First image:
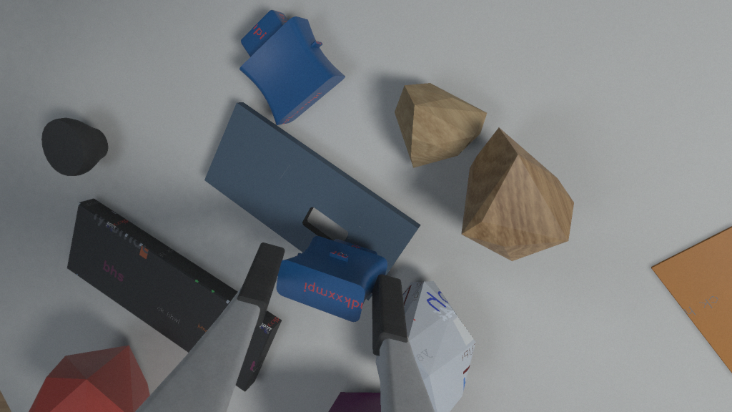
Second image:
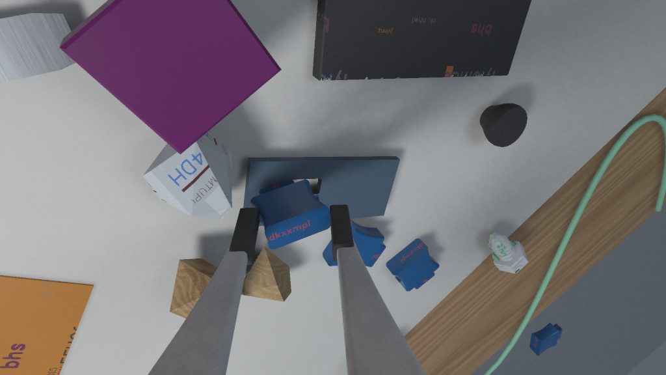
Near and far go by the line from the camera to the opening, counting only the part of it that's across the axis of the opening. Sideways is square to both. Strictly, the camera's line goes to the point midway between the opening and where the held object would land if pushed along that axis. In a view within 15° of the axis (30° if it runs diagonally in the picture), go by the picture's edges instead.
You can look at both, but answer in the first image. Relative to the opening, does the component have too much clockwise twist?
No.
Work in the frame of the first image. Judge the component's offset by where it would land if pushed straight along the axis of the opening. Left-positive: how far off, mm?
-12.8 mm
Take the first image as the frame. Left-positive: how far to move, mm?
12.8 mm
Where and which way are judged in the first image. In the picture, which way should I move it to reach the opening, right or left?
left
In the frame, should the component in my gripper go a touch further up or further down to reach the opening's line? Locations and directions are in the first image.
up
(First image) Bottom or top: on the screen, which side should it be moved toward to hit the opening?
top
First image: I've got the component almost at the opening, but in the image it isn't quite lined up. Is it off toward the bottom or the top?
bottom
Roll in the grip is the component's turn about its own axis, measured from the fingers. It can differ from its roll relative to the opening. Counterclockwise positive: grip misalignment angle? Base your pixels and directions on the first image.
+7°
